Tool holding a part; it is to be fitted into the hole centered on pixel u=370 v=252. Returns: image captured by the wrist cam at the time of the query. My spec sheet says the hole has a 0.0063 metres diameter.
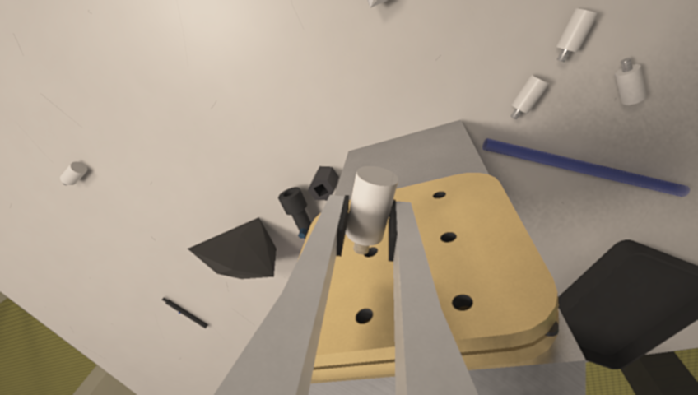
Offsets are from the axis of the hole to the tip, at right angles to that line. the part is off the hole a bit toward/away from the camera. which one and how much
toward, 11.8 mm

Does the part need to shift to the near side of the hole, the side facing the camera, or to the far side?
far

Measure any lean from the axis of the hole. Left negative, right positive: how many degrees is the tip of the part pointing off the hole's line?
-28°

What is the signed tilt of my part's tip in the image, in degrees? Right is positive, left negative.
-28°

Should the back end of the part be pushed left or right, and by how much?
Left, 28°

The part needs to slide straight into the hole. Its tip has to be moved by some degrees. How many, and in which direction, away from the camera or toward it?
8 degrees, toward the camera.
